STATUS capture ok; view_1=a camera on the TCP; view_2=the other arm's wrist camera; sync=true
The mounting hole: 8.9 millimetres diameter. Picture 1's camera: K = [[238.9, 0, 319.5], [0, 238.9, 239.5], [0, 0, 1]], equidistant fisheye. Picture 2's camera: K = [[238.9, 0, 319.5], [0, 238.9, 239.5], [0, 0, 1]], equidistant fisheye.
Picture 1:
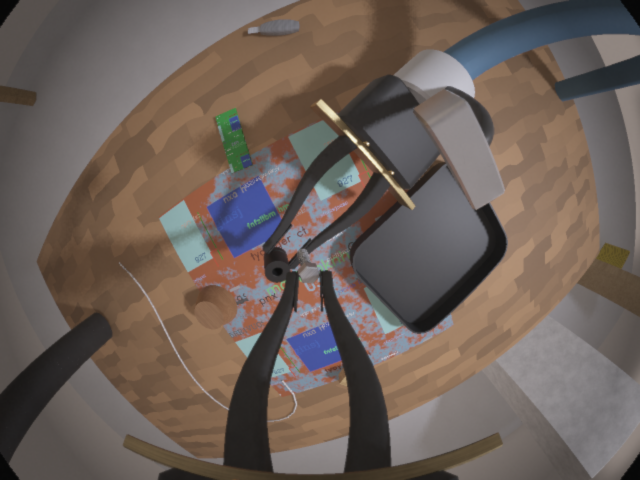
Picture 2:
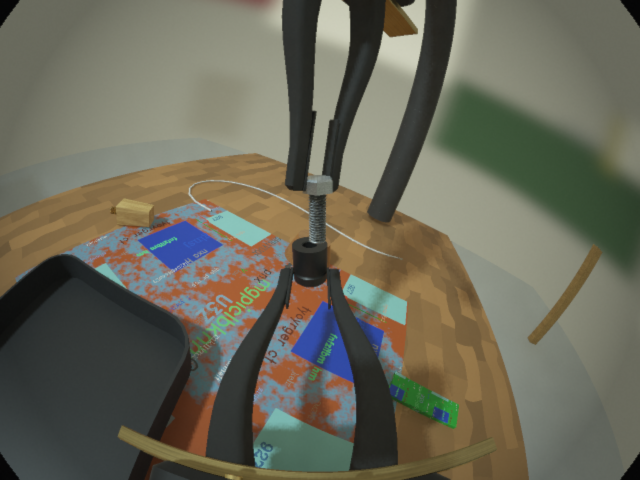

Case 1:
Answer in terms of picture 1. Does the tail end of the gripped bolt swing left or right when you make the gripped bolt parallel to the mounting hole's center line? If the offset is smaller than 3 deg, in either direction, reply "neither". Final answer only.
neither

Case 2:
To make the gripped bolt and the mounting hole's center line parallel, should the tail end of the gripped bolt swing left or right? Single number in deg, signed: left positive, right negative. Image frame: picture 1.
0

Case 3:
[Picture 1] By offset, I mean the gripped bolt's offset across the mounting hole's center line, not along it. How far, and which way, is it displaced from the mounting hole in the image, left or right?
22.1 mm right

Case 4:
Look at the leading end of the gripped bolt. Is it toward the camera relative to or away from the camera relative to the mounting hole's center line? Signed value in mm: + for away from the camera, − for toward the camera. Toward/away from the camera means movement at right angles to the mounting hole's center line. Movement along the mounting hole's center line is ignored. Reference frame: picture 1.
-24.4

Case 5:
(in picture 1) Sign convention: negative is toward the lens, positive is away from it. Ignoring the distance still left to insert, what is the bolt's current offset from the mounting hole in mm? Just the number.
-24.4

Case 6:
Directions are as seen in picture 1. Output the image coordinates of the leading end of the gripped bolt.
[302, 253]

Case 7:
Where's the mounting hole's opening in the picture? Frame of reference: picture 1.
[277, 272]

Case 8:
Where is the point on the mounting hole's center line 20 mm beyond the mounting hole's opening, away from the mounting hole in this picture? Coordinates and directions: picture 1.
[279, 286]

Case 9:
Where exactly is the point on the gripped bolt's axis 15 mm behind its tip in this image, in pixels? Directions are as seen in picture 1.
[305, 263]

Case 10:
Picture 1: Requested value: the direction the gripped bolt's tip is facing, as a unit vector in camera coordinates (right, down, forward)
[-0.23, -0.44, 0.87]

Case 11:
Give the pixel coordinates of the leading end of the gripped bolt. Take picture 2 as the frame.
[317, 240]

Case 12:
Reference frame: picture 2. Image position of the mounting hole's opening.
[309, 244]

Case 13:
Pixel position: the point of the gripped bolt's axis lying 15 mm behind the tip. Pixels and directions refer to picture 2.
[317, 209]

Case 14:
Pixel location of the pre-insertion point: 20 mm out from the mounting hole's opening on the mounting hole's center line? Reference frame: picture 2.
[309, 214]

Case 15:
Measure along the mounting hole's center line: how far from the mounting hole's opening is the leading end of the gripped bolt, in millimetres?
18.8 mm

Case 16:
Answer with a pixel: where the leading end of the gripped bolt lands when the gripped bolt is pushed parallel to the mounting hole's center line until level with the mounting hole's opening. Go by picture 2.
[317, 273]

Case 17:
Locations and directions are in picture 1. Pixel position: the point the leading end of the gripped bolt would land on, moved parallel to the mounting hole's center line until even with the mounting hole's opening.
[298, 241]
